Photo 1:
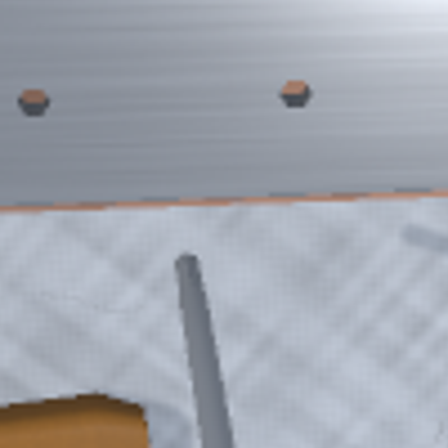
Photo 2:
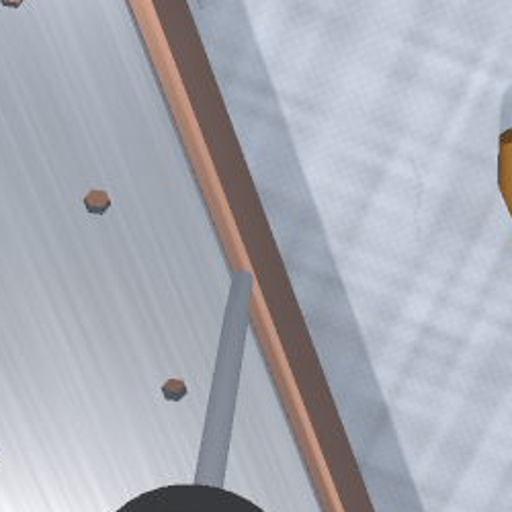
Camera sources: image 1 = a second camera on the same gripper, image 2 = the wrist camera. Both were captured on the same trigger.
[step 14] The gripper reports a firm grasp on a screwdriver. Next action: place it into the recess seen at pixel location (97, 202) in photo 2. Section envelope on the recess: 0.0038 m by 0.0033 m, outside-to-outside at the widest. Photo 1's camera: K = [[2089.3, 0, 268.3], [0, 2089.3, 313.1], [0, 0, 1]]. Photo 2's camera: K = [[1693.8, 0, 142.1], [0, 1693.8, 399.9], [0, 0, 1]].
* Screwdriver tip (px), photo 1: (187, 263)
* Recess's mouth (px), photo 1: (296, 94)
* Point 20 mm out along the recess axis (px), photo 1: (316, 178)
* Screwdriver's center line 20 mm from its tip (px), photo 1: (199, 338)
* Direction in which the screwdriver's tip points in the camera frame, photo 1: [-0.10, -0.40, 0.91]
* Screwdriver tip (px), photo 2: (242, 278)
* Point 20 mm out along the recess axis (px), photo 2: (95, 252)
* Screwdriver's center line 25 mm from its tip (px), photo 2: (228, 363)
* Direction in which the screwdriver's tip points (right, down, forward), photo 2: [0.12, -0.45, 0.88]
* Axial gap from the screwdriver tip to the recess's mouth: 11.1 mm
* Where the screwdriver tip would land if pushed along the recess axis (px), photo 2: (236, 250)
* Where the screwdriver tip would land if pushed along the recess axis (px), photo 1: (181, 215)
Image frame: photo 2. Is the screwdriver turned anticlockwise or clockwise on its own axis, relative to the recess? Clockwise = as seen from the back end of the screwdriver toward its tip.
Clockwise
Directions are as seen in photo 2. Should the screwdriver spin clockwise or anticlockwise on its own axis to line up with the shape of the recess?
Anticlockwise
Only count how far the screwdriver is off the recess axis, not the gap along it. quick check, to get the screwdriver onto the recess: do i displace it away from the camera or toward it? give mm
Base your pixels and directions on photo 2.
toward the camera, 8.6 mm
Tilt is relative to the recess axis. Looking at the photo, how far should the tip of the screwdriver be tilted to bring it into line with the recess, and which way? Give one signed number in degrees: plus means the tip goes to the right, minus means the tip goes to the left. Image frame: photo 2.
-8°
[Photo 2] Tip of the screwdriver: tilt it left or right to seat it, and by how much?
Left by 8°
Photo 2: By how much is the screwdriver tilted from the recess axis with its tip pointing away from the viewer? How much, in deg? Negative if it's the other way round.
-2
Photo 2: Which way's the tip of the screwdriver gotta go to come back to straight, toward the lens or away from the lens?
Away
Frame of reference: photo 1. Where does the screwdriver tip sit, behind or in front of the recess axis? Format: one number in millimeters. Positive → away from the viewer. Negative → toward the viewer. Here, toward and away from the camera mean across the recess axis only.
12.7
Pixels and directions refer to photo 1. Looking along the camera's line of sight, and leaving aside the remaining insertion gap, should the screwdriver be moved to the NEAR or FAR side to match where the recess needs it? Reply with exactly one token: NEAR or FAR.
NEAR
